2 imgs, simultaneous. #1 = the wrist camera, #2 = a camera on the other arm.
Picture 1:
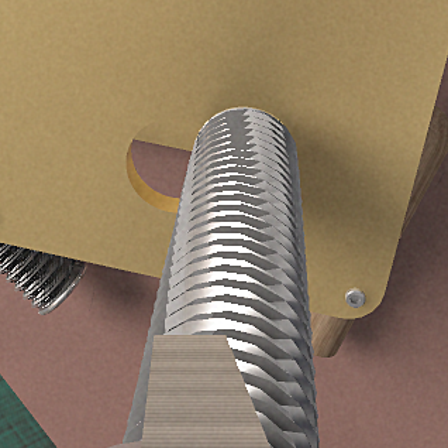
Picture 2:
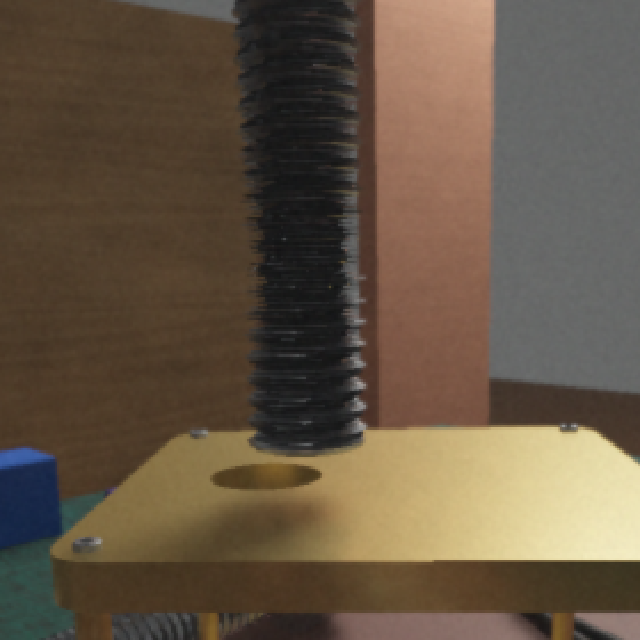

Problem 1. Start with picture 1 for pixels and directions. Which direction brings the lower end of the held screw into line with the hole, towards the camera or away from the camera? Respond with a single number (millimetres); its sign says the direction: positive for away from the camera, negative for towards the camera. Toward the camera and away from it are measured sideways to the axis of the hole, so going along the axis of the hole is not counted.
8.6

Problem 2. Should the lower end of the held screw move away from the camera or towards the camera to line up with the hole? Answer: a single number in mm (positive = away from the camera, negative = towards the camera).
8.6

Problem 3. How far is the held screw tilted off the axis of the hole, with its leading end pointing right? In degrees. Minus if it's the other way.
0
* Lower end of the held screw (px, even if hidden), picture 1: (244, 154)
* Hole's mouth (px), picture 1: (175, 165)
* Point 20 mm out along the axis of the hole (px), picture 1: (164, 207)
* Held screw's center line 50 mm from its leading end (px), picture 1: (234, 289)
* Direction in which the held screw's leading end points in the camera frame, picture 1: [0.14, -0.24, 0.96]
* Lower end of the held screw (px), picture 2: (307, 444)
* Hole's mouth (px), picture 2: (266, 476)
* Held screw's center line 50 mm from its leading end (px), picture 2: (299, 129)
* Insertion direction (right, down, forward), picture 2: [0.02, 0.98, 0.19]
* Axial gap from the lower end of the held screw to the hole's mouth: 8.4 mm
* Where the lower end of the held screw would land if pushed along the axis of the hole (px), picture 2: (308, 493)
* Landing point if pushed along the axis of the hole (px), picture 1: (245, 138)

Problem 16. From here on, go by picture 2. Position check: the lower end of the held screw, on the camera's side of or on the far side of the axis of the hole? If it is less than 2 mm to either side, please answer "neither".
Camera's side
